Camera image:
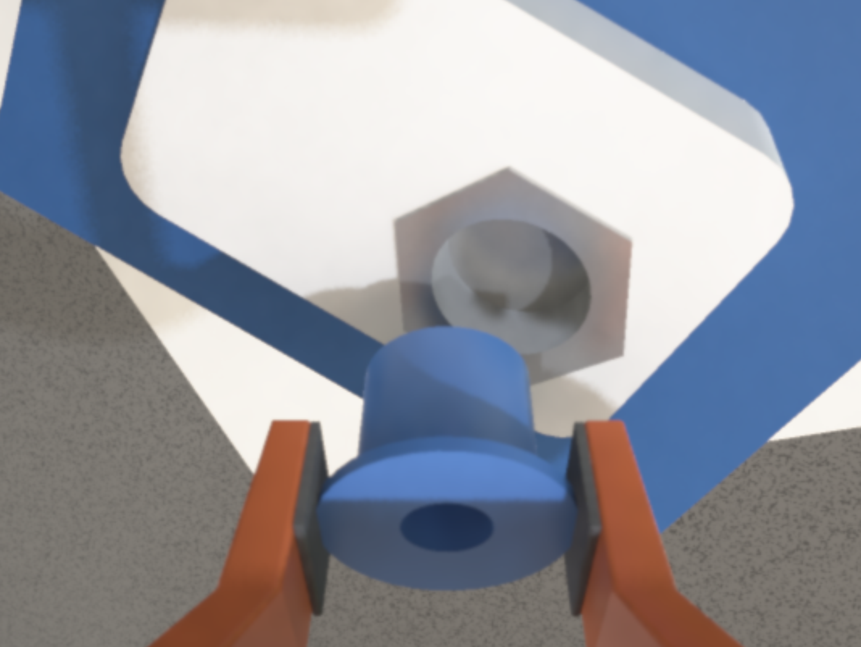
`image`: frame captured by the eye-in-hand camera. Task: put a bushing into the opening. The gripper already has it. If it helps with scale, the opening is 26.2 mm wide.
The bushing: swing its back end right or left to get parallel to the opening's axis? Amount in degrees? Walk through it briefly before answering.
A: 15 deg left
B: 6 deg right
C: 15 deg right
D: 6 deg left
Leading end at (447, 382)
20 mm back along its center line: (447, 501)
If it were straight, that would be at (413, 482)
The difference has a component of 38.0 px right
At about 7.4 px/mm, that's 38.0 / 7.4 = 5.1 mm
Its back end leans asin(5.1 / 20) = 15° that way, so its leading end points left
Answer: A
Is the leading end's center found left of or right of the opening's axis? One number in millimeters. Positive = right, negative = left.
-5.1
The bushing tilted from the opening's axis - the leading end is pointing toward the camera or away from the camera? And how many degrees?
Toward, 7 deg
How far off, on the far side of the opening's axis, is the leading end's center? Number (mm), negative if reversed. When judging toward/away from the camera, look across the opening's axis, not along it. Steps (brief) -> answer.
Leading end at (447, 382), opening at (509, 289)
Gap along the axis ≈ 11.3 mm
Pushed straight in, it lands at (462, 338)
Its miss has a component of 60.6 px away from the camera
Scale that way ≈ 4.77 px/mm
Offset = 60.6 / 4.77 = 12.7 mm
Answer: 12.7
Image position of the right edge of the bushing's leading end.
(526, 392)
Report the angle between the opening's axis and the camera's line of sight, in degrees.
36 deg
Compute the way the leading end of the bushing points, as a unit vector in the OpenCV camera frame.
[0.00, -0.59, 0.80]
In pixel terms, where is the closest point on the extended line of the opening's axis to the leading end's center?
(497, 332)
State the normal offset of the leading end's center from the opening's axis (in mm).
13.7 mm
